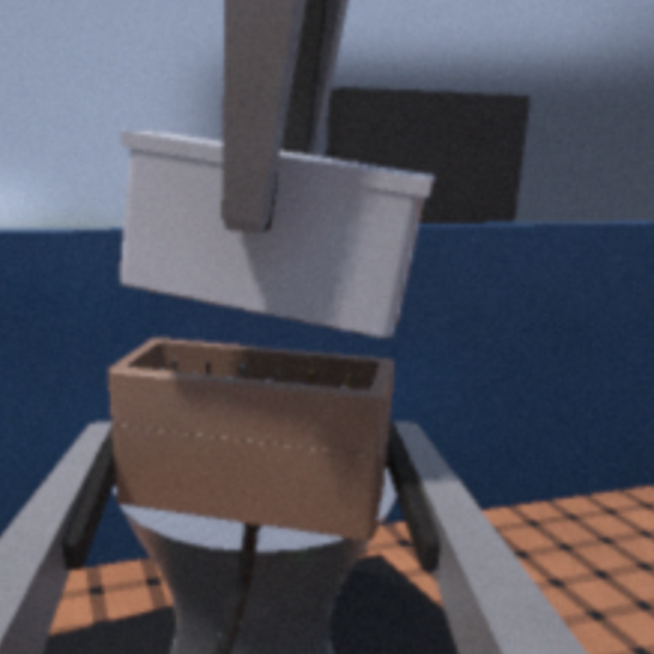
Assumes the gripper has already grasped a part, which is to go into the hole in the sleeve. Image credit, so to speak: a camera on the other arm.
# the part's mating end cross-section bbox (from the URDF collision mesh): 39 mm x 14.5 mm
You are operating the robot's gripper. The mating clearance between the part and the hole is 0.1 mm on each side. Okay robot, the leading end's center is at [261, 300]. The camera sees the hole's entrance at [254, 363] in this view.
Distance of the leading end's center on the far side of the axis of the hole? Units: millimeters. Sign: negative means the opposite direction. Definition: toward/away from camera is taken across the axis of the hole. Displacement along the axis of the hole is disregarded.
-9.0
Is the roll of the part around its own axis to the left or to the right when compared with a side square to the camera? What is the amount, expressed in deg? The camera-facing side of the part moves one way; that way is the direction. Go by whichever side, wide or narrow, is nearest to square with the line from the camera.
Left, 13°
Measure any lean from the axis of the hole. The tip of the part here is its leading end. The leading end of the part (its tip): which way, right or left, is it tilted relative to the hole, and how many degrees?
Left, 7°
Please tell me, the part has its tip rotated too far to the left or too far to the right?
Too far to the left.
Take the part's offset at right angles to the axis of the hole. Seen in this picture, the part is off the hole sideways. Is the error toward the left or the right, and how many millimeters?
Toward the right, 1.0 mm
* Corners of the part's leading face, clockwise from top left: [116, 284], [155, 268], [399, 316], [390, 340]
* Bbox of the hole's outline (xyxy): [123, 341, 380, 390]
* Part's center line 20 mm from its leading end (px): [282, 158]
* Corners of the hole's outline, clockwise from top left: [123, 366], [159, 341], [380, 361], [370, 390]
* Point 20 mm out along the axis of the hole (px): [255, 240]
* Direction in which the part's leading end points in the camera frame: [-0.14, 0.93, 0.34]
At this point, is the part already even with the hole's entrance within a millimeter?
No
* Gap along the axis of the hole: 12.6 mm
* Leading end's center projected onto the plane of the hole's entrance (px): [260, 382]
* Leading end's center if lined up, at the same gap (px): [255, 287]
